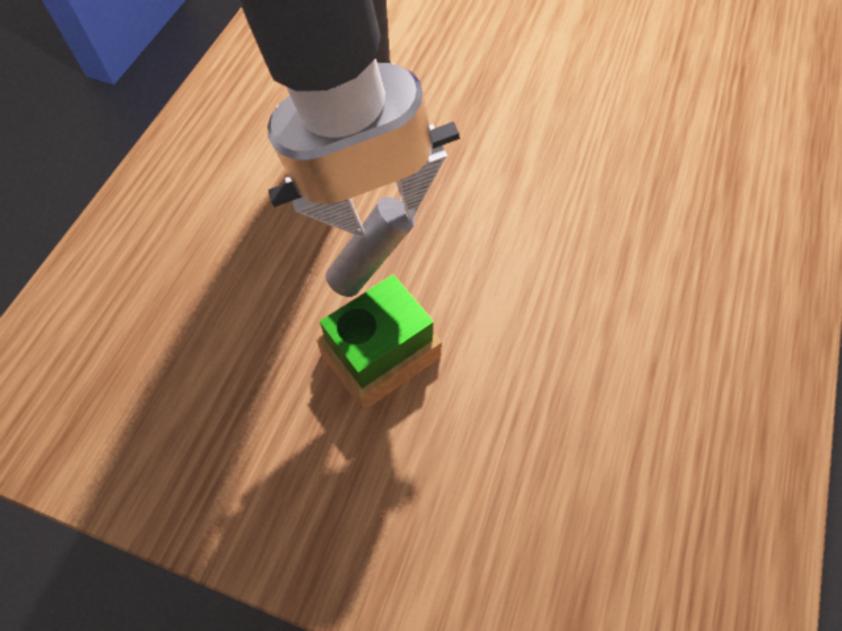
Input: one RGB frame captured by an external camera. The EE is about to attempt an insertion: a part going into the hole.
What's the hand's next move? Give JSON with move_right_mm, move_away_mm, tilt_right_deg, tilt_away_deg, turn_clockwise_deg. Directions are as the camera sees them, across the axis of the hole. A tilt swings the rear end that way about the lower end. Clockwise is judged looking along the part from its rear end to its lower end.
{"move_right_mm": 3.7, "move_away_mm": -37.4, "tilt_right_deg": -34, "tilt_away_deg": -3, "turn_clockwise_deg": 0}
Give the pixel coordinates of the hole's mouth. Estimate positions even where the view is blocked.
x=356, y=326
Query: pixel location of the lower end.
x=342, y=281
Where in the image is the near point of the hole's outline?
x=360, y=344
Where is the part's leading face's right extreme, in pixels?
x=359, y=284
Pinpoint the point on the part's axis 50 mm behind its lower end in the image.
x=372, y=244
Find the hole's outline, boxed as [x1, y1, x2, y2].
[336, 308, 376, 344]
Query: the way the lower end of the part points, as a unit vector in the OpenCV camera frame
[-0.53, 0.54, 0.65]
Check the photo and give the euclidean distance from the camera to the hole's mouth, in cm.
52.7 cm
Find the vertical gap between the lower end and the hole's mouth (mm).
12.6 mm
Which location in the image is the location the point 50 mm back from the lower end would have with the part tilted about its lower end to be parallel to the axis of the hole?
x=336, y=247
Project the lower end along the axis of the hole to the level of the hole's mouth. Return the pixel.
x=344, y=288
